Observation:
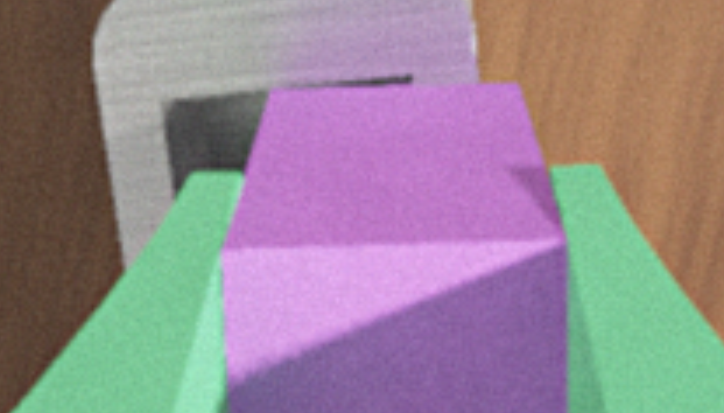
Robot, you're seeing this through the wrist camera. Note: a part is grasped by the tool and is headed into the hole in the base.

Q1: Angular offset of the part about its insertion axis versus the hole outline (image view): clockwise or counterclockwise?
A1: clockwise
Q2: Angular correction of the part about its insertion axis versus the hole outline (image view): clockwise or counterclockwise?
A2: counterclockwise
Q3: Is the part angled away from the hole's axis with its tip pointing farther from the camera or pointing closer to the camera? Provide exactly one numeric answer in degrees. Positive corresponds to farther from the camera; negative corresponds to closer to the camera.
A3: 2
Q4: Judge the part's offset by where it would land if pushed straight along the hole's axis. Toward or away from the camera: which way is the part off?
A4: Toward the camera
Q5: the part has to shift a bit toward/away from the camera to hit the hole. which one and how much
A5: away, 3 mm
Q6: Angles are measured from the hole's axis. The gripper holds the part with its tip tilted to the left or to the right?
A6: The tip is tilted to the left.
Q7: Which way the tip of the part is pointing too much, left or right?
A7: It points too much to the left.
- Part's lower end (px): [396, 153]
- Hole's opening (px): [294, 157]
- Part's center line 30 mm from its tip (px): [397, 284]
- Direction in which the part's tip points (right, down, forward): [-0.03, -0.13, 0.99]
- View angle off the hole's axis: 21°
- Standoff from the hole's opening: 1 mm
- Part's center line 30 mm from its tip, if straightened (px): [382, 296]
